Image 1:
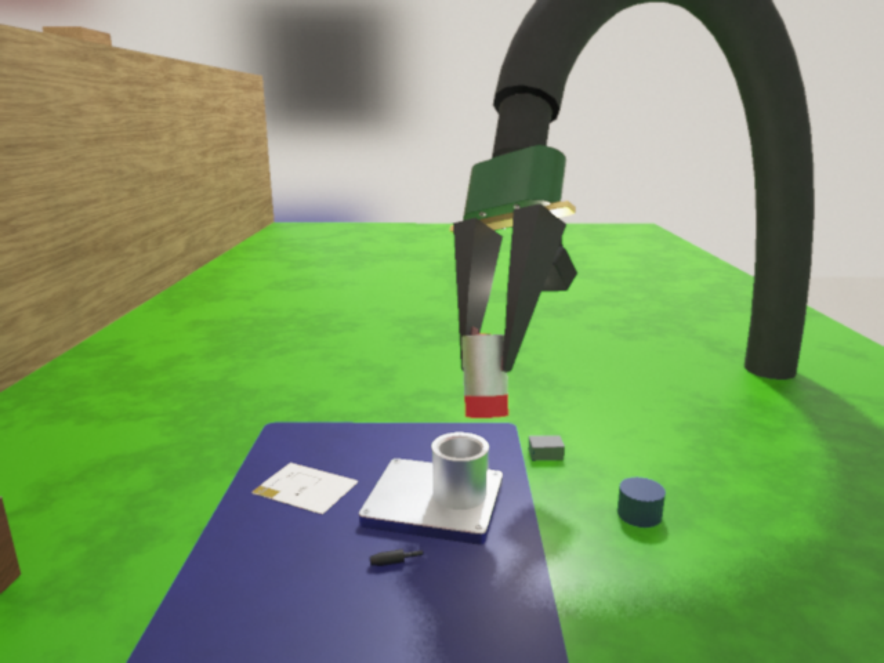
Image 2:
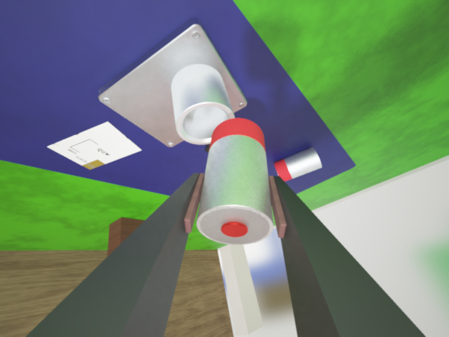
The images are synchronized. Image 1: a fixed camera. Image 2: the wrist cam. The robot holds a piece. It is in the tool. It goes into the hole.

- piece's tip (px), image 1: (486, 416)
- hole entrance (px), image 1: (460, 446)
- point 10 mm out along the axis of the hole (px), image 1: (460, 434)
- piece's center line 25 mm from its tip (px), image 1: (485, 383)
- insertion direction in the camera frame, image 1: [0.00, 0.95, 0.32]
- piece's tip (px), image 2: (237, 140)
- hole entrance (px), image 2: (206, 126)
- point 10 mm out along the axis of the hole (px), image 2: (208, 136)
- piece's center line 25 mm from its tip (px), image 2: (236, 168)
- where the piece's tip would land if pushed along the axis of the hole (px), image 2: (228, 111)
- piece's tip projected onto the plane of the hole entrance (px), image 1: (486, 447)

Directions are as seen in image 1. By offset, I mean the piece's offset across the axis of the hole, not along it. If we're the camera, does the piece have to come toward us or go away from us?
away from us

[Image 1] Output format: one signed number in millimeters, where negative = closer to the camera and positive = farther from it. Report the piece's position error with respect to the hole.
-1

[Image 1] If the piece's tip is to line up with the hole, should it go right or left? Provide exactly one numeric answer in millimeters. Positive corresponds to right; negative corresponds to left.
-20

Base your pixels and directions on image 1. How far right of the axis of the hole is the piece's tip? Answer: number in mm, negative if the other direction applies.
20

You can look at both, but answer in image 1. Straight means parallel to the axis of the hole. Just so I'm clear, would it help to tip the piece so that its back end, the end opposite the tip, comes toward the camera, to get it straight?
Yes

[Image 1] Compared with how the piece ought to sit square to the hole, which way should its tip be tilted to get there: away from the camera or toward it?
Away from the camera

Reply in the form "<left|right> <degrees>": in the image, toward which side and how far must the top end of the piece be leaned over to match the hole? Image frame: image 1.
right 3

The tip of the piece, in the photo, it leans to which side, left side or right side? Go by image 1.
right

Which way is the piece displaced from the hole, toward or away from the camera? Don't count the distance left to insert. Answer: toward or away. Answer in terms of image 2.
toward

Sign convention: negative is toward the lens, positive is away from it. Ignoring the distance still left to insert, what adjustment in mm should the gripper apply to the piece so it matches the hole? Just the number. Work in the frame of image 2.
9
